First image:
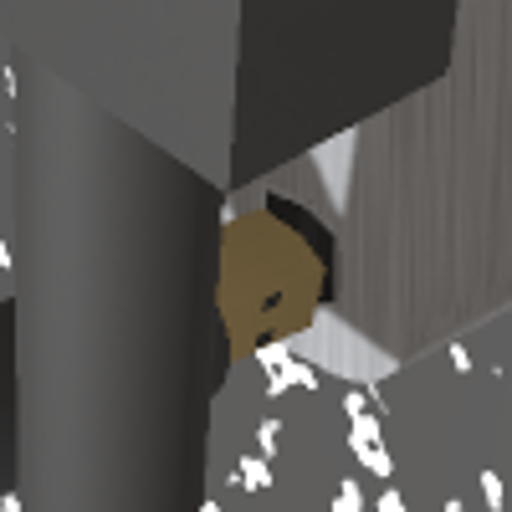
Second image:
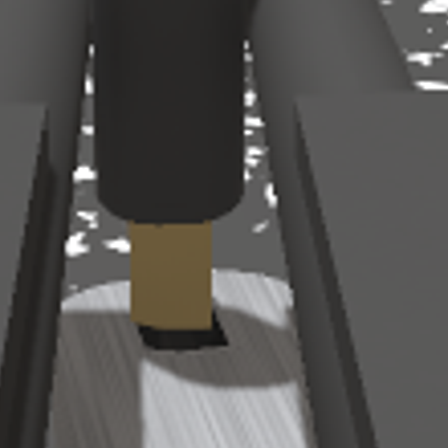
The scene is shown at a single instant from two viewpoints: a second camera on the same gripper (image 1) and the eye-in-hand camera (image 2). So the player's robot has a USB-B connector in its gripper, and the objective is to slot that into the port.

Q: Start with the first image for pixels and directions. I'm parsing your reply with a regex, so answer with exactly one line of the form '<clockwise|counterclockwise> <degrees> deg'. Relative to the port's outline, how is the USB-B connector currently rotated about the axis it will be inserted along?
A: clockwise 11 deg

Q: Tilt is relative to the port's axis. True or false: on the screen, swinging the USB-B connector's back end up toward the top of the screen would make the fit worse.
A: True

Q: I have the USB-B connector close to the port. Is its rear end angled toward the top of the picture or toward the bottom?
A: Top

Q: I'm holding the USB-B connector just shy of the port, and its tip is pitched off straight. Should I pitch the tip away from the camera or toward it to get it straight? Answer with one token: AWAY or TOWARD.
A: TOWARD

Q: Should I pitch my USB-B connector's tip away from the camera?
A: No.

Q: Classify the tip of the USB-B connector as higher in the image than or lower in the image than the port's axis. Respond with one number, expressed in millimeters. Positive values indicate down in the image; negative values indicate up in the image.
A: 1

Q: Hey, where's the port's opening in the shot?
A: (300, 252)

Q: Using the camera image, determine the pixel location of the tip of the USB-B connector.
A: (288, 272)

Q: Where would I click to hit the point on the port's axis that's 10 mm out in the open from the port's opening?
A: (206, 297)

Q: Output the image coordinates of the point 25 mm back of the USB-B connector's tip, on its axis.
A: (37, 380)

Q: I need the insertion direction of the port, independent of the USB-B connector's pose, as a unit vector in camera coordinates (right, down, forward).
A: [0.78, -0.37, 0.51]

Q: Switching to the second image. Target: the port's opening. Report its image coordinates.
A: (179, 327)

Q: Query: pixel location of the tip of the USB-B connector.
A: (171, 306)

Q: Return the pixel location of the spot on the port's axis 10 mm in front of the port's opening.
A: (178, 235)

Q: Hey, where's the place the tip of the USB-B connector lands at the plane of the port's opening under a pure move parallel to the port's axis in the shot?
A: (171, 324)

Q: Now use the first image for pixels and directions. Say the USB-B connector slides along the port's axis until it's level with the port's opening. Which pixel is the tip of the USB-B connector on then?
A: (306, 263)

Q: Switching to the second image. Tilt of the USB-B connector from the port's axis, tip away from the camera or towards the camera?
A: Away
